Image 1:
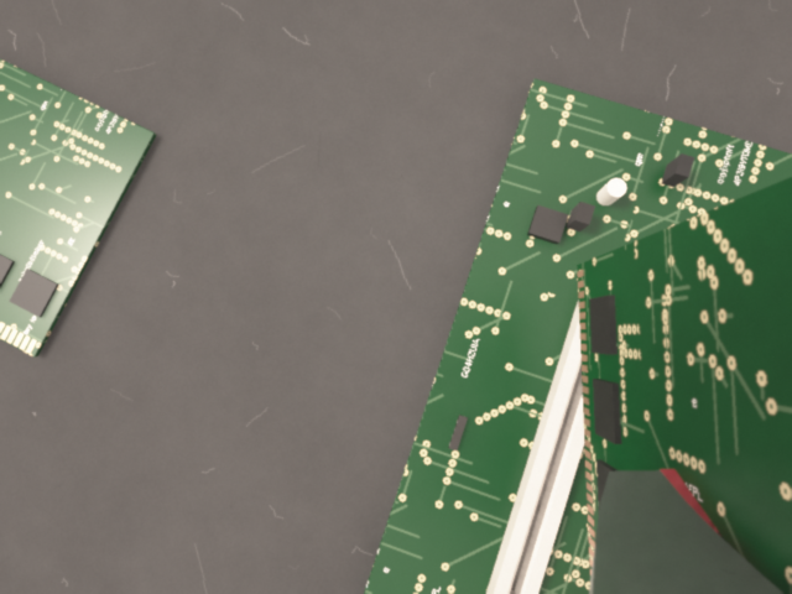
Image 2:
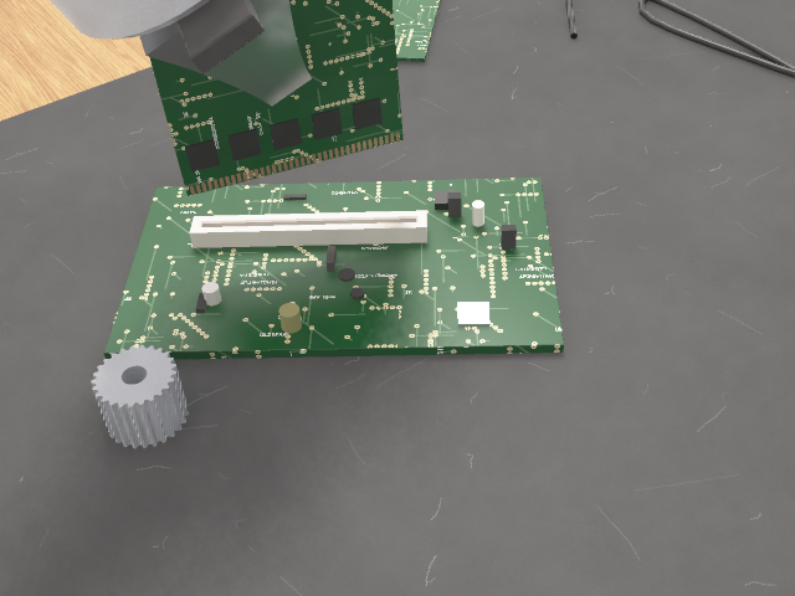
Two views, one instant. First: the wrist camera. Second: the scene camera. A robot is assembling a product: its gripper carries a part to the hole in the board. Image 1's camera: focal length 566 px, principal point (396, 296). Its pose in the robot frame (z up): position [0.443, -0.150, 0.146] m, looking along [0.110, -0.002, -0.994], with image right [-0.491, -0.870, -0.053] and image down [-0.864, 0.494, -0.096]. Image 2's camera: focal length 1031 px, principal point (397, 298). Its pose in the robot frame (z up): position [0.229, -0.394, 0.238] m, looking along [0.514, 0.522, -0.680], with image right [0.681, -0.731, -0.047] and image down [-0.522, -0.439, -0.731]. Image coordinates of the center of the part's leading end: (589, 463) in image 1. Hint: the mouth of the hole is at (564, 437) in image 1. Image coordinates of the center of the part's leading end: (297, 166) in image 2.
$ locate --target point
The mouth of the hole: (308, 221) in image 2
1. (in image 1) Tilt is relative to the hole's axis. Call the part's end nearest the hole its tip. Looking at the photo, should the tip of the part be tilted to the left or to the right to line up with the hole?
To the right.

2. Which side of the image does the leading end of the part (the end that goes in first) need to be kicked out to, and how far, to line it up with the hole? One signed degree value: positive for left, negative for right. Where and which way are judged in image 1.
-2°

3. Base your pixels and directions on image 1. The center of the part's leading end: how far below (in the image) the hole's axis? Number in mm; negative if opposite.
1.2

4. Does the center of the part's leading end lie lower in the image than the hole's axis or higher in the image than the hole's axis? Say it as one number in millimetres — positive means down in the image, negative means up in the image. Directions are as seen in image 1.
1.2

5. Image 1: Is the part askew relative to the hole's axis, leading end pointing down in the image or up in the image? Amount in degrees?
Up, 2°

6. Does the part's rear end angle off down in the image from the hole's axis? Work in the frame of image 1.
Yes

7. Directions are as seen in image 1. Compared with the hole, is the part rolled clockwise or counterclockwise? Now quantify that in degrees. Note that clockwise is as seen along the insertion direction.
Counterclockwise, 20°

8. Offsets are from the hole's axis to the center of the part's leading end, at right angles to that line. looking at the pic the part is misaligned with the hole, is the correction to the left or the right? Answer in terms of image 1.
to the right

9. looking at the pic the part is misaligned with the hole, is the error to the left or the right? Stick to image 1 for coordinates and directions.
to the left

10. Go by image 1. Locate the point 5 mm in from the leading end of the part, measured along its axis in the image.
(597, 469)

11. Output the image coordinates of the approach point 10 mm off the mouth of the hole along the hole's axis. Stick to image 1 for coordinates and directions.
(575, 444)

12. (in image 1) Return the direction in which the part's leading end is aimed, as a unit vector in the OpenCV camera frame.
[0.03, 0.06, 1.00]

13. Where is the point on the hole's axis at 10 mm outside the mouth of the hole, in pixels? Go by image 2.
(305, 199)

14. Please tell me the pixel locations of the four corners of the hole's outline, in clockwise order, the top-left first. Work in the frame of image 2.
(204, 222), (413, 217), (413, 221), (203, 226)

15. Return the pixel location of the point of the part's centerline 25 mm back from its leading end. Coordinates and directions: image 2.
(286, 105)

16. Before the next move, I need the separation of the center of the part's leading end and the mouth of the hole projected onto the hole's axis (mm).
23.5 mm

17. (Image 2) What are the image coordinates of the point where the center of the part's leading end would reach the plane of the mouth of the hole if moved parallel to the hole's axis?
(304, 220)

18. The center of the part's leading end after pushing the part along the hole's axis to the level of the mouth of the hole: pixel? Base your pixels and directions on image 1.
(560, 443)

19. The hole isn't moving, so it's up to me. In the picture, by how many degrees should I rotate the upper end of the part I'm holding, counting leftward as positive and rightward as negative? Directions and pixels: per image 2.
-2°

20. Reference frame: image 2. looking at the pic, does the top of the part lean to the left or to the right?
left

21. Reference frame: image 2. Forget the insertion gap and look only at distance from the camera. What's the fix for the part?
Move it toward the camera.

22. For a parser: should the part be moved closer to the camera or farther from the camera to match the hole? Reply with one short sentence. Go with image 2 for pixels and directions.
It should be moved closer to the camera.
